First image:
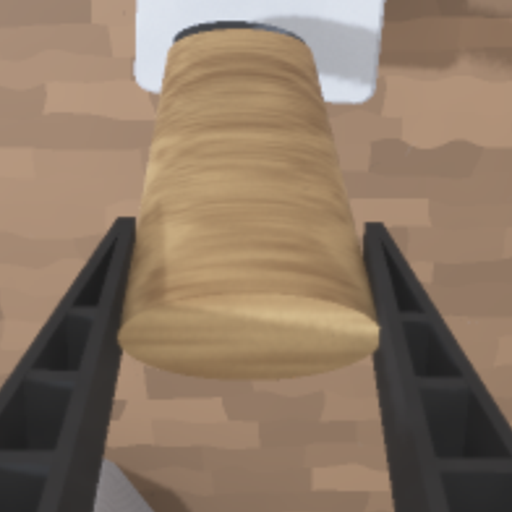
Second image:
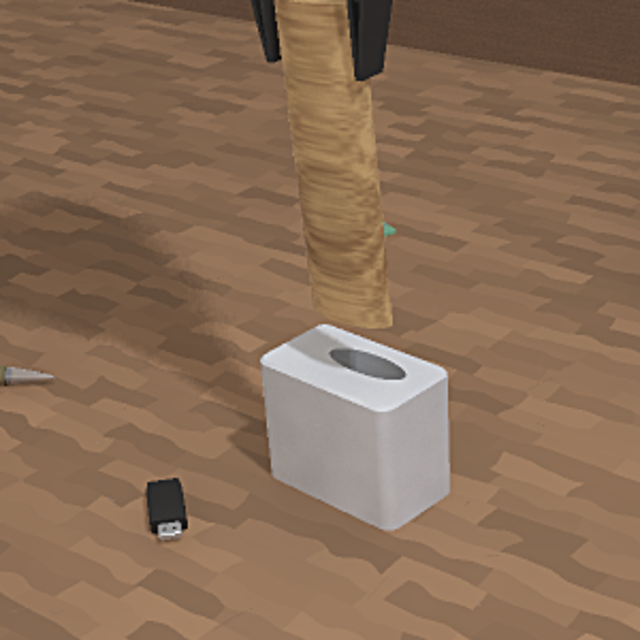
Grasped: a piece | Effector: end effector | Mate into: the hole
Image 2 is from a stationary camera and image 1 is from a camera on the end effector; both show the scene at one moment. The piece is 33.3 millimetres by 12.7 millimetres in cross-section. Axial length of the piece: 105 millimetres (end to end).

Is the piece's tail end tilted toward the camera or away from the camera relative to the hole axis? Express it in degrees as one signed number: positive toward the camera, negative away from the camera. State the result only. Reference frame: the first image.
2
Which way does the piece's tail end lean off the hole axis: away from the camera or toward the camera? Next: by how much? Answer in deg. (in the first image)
toward, 2°
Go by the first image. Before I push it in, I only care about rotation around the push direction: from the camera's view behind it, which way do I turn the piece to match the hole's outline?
Clockwise
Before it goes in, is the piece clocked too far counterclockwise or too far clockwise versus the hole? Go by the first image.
counterclockwise
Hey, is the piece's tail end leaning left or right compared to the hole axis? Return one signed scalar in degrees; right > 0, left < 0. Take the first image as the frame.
2
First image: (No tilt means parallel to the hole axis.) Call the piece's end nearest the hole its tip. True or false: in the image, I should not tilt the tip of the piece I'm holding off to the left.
True
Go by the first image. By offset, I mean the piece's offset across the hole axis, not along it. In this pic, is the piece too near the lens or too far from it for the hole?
Too near
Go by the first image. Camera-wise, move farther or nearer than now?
Farther
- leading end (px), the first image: (240,55)
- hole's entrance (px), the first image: (240,45)
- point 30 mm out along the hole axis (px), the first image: (237,94)
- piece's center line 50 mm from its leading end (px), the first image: (243,150)
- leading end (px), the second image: (352,314)
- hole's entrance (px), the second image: (367,363)
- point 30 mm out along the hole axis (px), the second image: (362,284)
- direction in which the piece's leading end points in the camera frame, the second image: [0.13, 0.82, 0.56]
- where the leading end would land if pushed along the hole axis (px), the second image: (355,370)
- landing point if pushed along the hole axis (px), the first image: (241,24)
